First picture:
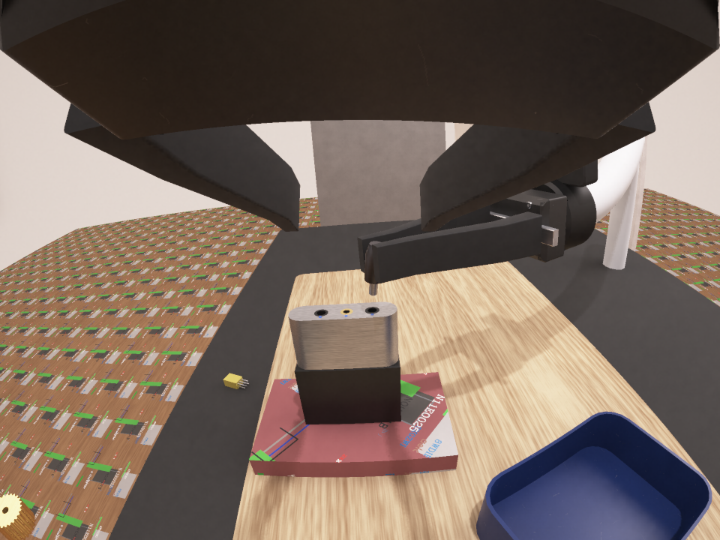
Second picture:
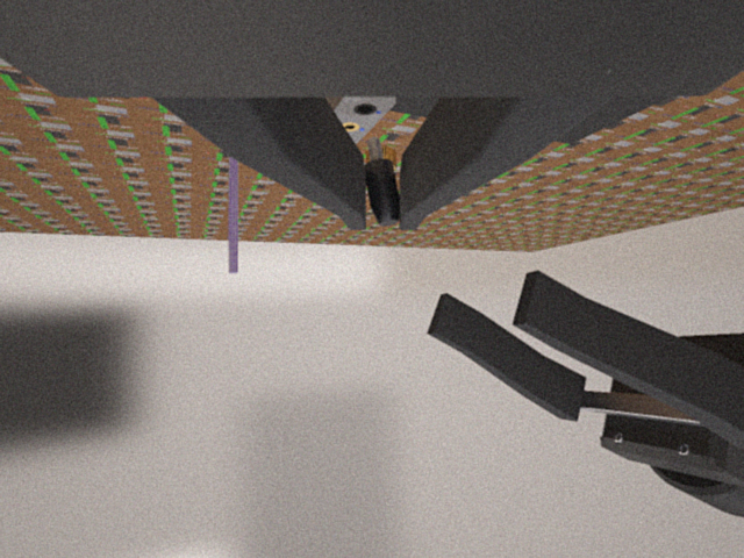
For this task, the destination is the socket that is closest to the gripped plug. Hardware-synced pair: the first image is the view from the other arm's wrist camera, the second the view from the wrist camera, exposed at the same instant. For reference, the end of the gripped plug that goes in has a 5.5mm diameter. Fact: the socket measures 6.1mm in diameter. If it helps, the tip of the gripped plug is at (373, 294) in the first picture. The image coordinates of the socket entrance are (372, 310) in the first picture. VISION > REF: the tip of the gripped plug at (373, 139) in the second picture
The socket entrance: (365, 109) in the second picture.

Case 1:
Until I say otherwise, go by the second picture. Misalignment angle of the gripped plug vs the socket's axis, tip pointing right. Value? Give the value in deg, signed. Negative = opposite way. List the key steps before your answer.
Tip at (373, 139)
30 mm back along its center line: (386, 210)
If it were straight, that would be at (376, 212)
The difference has a component of 10.3 px right
At about 2.55 px/mm, that's 10.3 / 2.55 = 4.0 mm
Its back end leans asin(4.0 / 30) = 8° that way, so its tip points left
So: -8

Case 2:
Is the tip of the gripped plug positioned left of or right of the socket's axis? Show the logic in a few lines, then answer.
Tip at (373, 139), socket at (365, 109)
Gap along the axis ≈ 12.9 mm
Pushed straight in, it lands at (372, 109)
Its miss has a component of 6.9 px right
Scale that way ≈ 2.47 px/mm
Offset = 6.9 / 2.47 = 2.8 mm
So: Right

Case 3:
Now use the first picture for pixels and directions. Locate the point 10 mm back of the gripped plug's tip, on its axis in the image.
(373, 280)

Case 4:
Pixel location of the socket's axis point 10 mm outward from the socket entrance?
(371, 296)

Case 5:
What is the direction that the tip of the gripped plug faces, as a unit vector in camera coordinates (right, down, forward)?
[-0.03, 0.88, 0.47]

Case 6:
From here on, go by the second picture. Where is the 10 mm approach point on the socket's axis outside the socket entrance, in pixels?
(366, 133)

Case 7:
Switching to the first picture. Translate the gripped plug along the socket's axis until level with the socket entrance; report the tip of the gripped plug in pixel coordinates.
(374, 312)

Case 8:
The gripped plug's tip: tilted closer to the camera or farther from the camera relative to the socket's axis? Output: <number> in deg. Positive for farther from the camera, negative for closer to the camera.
6
